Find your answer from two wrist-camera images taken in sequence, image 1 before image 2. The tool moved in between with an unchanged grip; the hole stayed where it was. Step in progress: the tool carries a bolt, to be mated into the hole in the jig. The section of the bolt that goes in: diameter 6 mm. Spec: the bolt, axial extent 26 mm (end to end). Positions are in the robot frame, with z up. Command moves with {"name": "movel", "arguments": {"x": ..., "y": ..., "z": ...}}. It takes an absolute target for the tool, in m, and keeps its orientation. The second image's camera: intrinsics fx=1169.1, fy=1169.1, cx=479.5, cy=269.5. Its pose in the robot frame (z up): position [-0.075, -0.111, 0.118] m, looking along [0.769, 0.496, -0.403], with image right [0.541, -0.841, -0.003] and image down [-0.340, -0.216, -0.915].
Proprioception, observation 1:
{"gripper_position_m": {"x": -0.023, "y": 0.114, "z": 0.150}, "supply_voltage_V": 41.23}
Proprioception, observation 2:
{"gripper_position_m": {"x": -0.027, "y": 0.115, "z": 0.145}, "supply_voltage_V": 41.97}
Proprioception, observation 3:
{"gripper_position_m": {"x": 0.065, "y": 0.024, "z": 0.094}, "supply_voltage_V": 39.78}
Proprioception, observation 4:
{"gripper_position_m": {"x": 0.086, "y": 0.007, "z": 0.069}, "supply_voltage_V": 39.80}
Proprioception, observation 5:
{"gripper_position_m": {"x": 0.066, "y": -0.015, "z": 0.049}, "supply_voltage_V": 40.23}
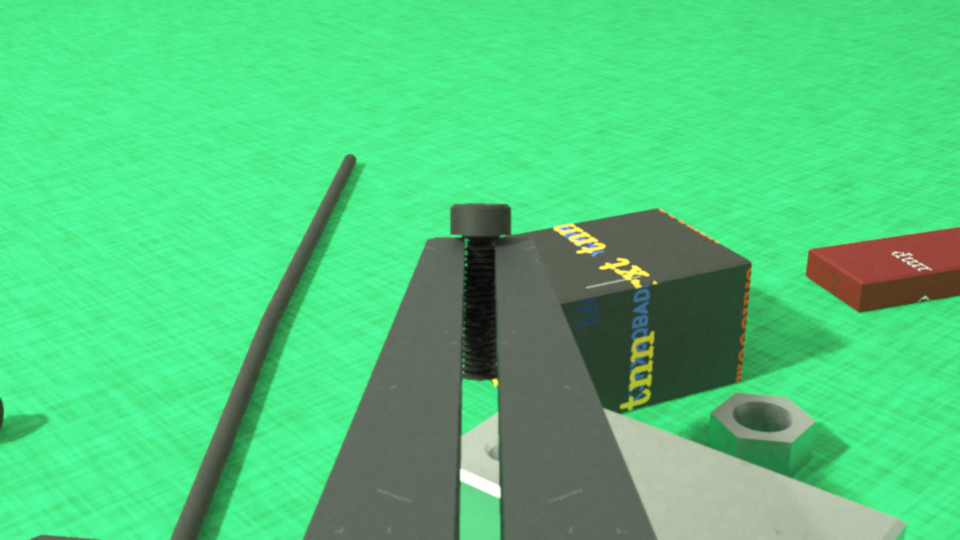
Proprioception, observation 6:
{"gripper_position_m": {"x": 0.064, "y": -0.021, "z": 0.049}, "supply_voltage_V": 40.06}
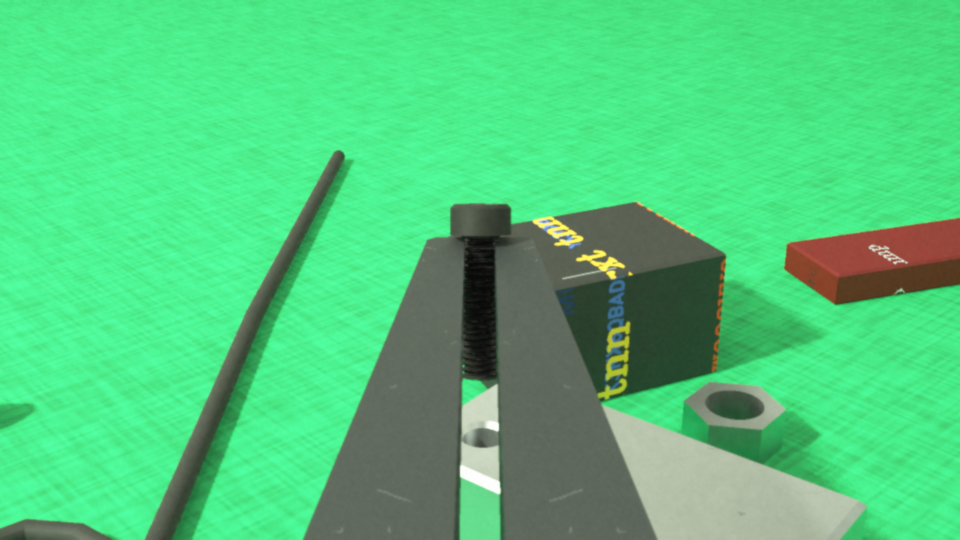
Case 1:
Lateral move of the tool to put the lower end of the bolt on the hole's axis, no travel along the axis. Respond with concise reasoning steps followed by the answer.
Now at {"x": 0.064, "y": -0.021, "z": 0.049}
Move by {"x": 0.002, "y": 0.001, "z": 0.000}
x: 0.064 + 0.002 = 0.066
y: -0.021 + 0.001 = -0.020
z: 0.049 + 0.000 = 0.049
=> {"name": "movel", "arguments": {"x": 0.066, "y": -0.020, "z": 0.049}}

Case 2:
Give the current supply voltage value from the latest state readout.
40.06 V

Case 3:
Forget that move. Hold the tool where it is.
{"name": "movel", "arguments": {"x": 0.064, "y": -0.021, "z": 0.049}}

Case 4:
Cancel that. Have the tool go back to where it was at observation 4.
{"name": "movel", "arguments": {"x": 0.086, "y": 0.007, "z": 0.069}}
